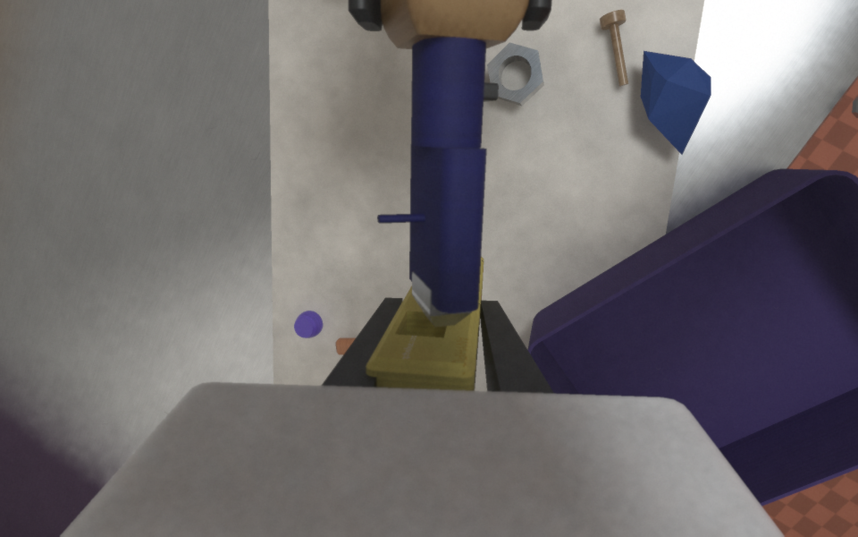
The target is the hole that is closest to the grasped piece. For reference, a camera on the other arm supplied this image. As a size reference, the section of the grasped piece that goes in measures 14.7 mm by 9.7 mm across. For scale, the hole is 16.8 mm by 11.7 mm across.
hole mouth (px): (424, 323)
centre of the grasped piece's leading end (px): (440, 320)
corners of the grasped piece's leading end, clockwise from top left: (425, 315), (444, 313), (455, 325), (434, 327)
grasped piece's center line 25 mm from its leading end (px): (443, 213)
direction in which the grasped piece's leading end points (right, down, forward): [-0.02, 0.96, 0.27]
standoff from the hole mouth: 4.4 mm
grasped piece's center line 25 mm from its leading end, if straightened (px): (443, 213)
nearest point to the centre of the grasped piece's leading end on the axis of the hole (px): (424, 307)
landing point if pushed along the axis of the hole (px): (439, 337)
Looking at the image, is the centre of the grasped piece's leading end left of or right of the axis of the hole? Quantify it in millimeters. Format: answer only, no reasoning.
3.9 mm right
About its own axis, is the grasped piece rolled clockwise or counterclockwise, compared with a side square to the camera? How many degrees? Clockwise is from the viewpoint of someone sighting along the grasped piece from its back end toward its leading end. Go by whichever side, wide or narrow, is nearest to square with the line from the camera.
19° counterclockwise
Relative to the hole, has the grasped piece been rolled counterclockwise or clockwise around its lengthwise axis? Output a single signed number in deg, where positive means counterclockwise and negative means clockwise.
24
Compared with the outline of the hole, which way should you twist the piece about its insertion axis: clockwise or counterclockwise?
Twist it clockwise.
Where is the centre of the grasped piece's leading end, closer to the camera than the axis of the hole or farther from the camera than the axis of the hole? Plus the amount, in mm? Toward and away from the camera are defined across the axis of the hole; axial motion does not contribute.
9.0 mm closer
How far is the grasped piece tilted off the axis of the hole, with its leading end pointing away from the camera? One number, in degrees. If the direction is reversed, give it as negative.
1
